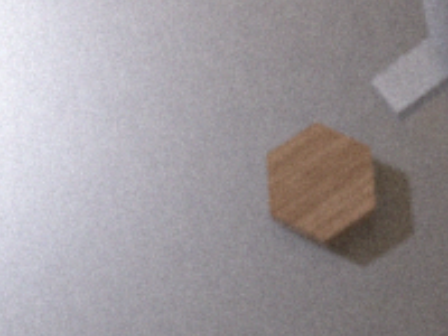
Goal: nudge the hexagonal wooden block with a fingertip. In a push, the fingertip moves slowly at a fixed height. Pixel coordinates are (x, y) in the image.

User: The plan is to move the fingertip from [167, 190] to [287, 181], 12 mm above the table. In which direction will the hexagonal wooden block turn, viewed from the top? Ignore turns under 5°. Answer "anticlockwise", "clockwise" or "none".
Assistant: none
